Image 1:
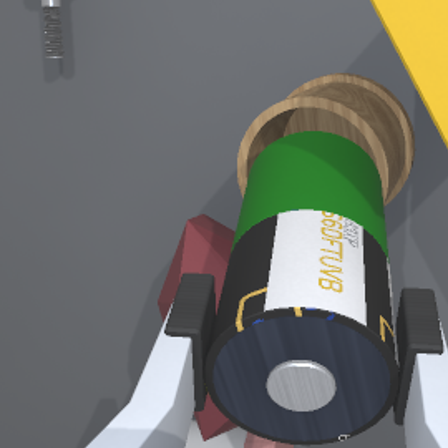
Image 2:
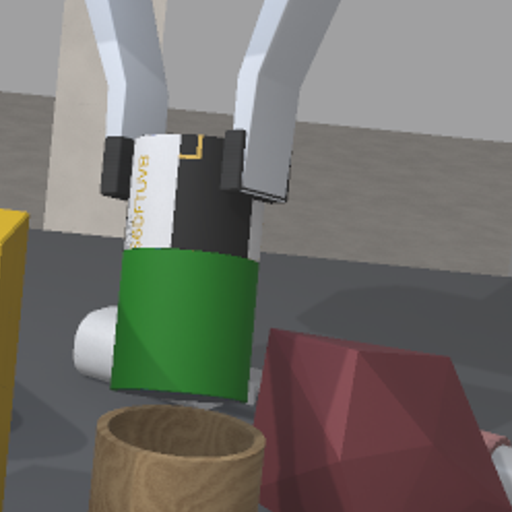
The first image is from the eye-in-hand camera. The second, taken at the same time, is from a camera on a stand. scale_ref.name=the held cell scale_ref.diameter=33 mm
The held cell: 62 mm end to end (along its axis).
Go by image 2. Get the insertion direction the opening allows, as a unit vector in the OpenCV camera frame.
[-0.10, 0.98, 0.17]

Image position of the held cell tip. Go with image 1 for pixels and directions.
(314, 190)

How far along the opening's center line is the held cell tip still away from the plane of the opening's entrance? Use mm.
8 mm

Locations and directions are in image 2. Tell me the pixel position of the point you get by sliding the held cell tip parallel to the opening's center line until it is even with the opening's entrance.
(175, 427)

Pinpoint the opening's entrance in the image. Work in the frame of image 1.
(310, 175)

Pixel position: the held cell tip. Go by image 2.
(178, 397)

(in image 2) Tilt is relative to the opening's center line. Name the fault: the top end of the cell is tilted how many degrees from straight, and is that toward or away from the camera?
21 degrees away from the camera

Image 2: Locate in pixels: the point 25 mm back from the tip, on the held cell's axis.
(188, 292)

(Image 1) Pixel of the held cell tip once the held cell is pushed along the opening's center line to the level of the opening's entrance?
(322, 182)

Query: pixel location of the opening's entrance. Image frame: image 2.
(181, 432)

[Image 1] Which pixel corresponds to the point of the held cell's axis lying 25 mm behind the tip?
(310, 252)

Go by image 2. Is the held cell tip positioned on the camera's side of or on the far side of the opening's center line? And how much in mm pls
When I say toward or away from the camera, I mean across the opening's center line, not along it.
3 mm to the far side

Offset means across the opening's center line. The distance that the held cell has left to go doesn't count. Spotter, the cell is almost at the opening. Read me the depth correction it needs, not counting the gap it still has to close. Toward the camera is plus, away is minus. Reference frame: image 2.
+3 mm

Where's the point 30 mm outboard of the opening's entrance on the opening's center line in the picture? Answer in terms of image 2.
(194, 310)

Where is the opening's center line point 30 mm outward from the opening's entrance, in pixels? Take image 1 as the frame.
(273, 208)

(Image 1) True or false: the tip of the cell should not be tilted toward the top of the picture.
True

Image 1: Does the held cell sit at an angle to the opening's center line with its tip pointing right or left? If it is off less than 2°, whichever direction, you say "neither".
left
